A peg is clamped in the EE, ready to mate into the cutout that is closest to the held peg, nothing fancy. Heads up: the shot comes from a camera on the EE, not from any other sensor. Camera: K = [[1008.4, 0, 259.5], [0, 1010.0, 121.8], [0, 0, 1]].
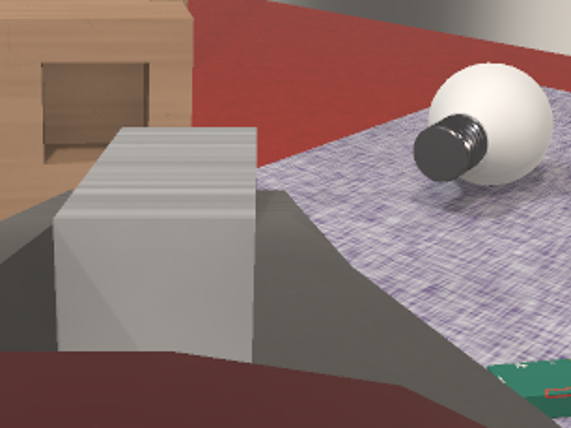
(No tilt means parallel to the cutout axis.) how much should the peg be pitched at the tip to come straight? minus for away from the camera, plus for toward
+9°
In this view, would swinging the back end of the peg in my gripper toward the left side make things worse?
Yes
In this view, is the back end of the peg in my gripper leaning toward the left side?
Yes
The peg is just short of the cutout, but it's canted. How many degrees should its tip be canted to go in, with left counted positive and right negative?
+9°
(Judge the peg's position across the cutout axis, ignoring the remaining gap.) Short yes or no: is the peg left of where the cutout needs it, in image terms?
No
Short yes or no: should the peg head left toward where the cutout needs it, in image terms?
Yes
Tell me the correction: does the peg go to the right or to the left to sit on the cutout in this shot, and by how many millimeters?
To the left, 11.9 millimeters
